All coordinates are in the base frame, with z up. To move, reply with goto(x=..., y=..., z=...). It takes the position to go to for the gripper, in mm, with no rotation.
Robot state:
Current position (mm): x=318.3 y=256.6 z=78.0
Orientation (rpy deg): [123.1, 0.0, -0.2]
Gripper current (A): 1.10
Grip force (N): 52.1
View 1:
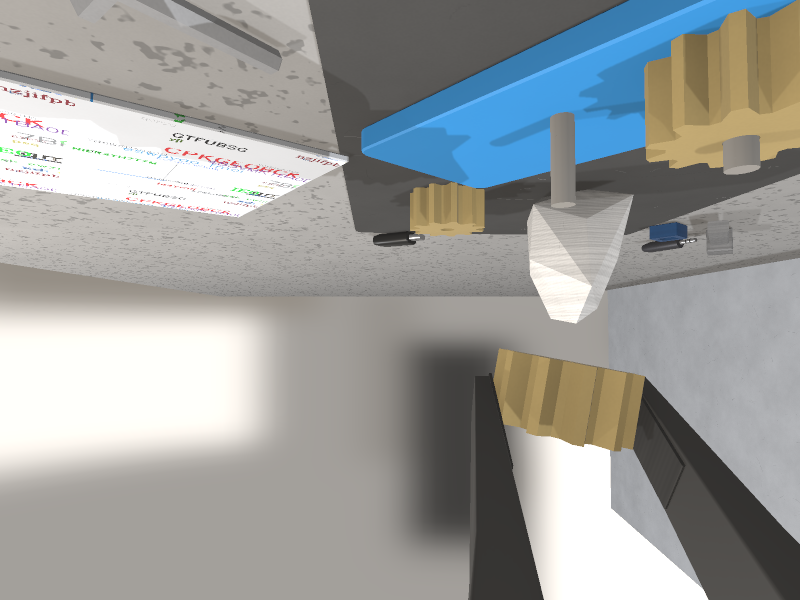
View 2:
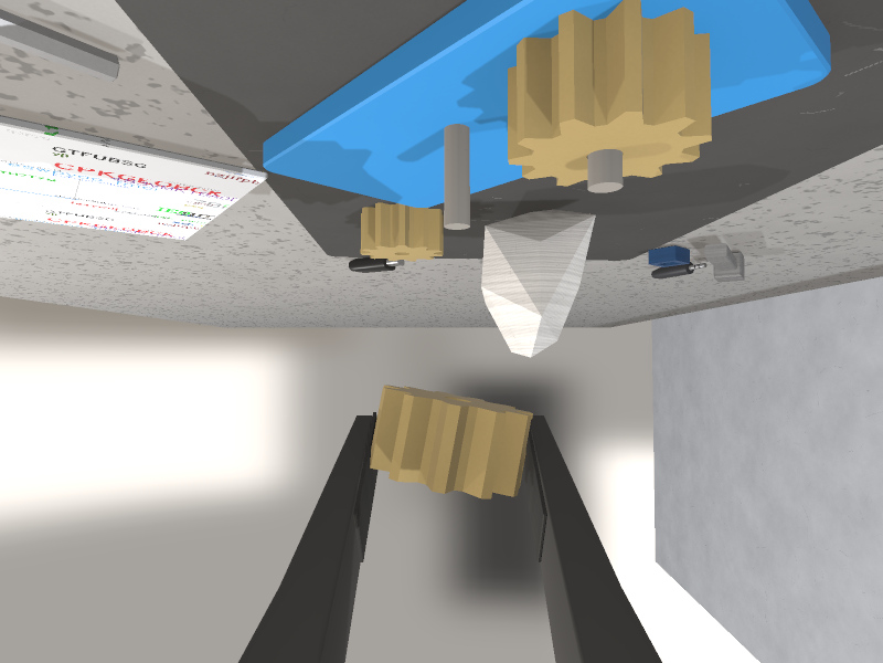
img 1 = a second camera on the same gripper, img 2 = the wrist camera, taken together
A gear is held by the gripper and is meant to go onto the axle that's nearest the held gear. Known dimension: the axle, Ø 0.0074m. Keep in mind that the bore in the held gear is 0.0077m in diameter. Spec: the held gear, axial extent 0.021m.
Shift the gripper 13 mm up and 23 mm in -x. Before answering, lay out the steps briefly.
Now at x=318.3 y=256.6 z=78.0
Move by x=-23.0 y=0.0 z=13.0
x: 318.3 - 23.0 = 295.3
y: 256.6 + 0.0 = 256.6
z: 78.0 + 13.0 = 91.0
So: goto(x=295.3, y=256.6, z=91.0)
